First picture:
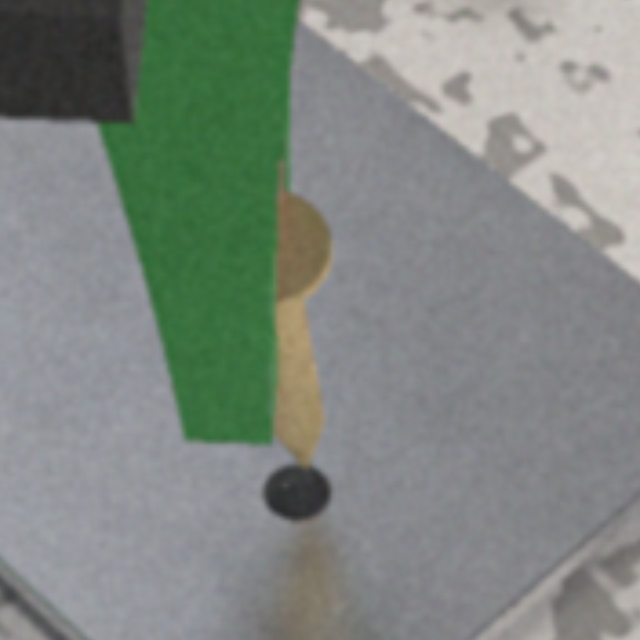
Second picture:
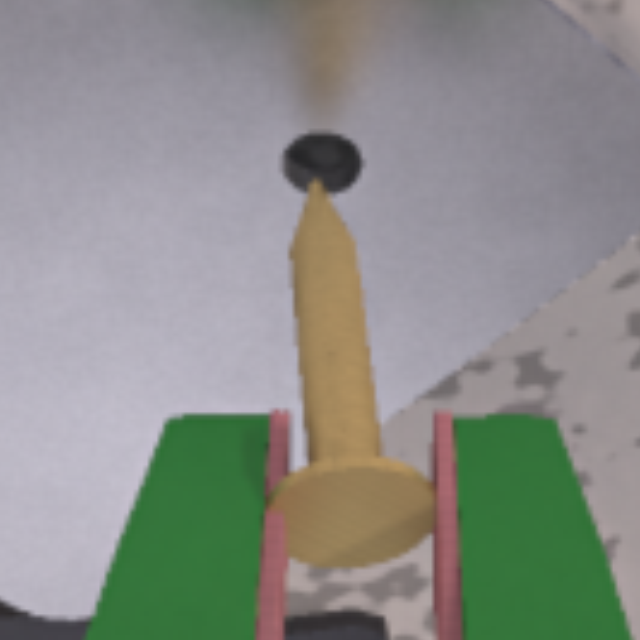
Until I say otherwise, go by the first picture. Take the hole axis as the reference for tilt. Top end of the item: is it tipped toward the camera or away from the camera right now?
toward
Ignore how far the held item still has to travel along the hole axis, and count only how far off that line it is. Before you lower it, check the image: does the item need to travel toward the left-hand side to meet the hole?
Yes
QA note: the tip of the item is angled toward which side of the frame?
Right
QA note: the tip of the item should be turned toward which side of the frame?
Left
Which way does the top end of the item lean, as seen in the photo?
Left
